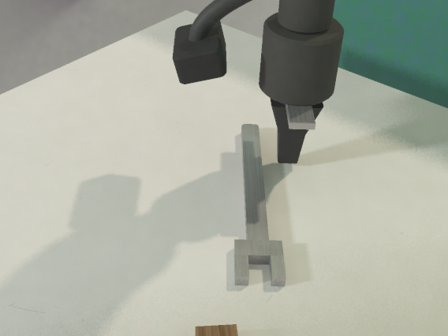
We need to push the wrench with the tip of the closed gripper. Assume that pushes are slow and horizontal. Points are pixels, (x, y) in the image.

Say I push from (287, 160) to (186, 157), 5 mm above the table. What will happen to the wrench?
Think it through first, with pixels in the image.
In the image, it goes mostly left.
The center of mass is at (254, 200).
The push's line passes above the center of mass.
Pushing left, above the center of mass, turns it counterclockwise.
Answer: It slides, and turns counterclockwise by about 35° (seen from above).
